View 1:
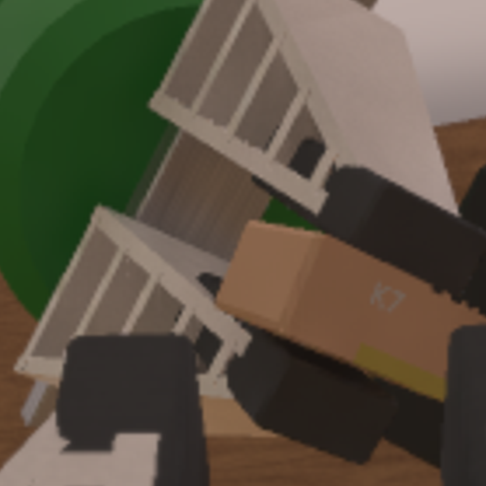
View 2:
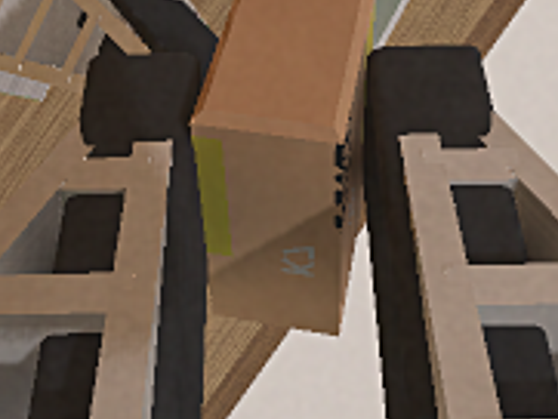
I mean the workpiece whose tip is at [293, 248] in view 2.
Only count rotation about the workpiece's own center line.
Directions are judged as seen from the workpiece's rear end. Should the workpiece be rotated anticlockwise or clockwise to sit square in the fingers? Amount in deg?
12.4° anticlockwise
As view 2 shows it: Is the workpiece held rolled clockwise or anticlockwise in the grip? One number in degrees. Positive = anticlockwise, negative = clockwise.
-12.4
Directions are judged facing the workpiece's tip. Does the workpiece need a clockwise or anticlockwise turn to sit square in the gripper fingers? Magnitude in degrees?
12.4° clockwise
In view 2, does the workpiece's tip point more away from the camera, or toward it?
Away
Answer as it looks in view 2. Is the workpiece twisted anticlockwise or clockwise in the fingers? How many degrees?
12.4° clockwise
